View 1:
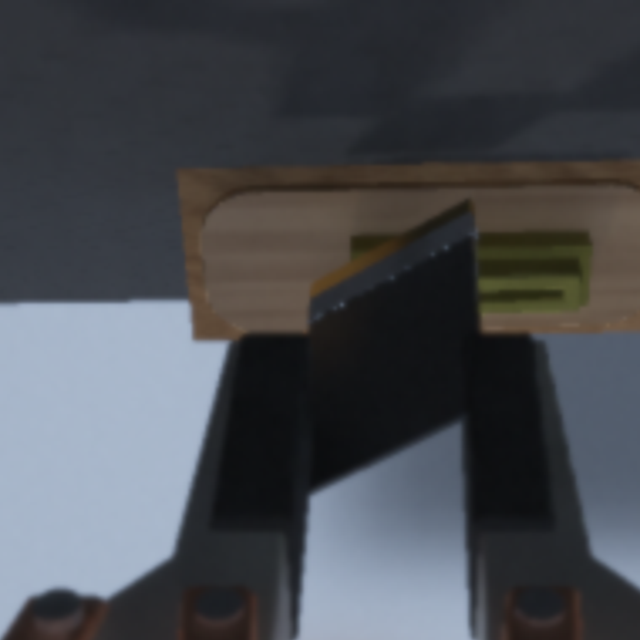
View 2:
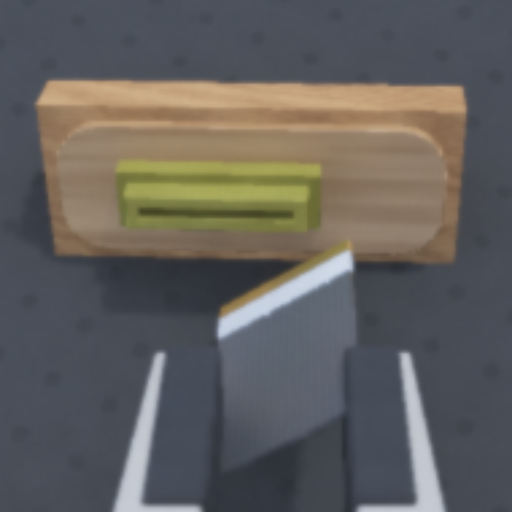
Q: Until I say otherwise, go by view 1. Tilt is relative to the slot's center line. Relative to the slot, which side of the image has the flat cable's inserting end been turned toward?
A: Right

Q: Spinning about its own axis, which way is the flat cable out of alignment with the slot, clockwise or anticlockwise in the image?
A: It's out anticlockwise.

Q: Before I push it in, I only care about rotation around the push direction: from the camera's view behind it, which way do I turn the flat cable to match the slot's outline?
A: Clockwise

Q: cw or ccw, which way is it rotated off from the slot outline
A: ccw

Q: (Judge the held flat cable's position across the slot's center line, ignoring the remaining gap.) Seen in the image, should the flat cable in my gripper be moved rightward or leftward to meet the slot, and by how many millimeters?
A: Rightward, 11.0 mm

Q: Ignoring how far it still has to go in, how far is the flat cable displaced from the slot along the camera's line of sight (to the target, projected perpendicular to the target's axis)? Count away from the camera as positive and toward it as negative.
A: -11.7 mm

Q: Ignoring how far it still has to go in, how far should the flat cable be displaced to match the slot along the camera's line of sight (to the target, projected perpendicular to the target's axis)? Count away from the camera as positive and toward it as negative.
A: +11.7 mm

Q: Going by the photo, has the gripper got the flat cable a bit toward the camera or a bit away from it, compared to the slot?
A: A bit toward the camera, 11.7 mm.

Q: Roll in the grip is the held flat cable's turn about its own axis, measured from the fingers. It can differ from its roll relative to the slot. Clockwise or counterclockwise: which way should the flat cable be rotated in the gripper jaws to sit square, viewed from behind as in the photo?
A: Clockwise

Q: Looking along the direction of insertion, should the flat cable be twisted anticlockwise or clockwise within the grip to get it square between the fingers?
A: clockwise
